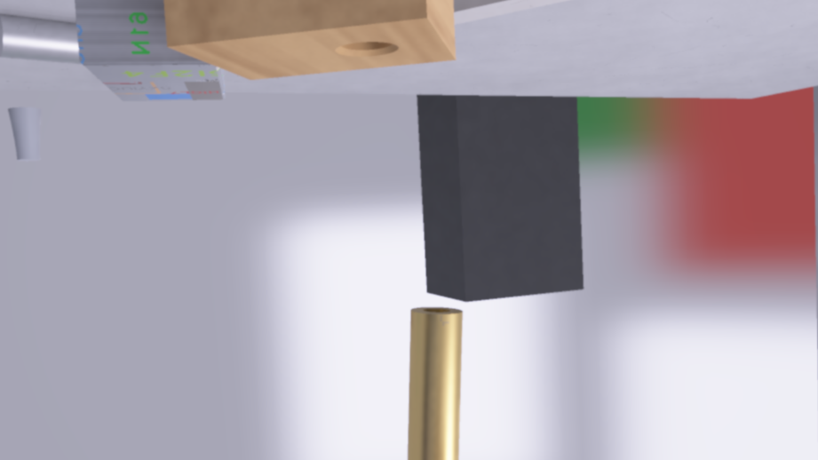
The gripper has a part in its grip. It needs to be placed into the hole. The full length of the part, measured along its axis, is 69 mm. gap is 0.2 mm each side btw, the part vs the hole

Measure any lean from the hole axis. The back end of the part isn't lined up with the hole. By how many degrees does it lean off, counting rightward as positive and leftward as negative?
-4°
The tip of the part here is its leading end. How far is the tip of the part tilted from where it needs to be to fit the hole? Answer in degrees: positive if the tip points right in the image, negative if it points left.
+4°
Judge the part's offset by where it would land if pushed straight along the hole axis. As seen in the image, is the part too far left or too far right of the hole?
Too far right
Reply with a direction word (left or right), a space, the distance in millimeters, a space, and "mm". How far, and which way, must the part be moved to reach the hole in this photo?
left 9 mm
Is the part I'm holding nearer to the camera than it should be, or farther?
It's nearer than it should be.
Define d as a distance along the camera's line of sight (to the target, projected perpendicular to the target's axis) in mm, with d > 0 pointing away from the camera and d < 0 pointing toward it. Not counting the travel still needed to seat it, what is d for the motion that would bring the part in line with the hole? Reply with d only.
7
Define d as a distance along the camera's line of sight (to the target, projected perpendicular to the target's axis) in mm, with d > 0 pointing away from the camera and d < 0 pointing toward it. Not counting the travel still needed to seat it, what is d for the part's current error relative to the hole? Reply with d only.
-7
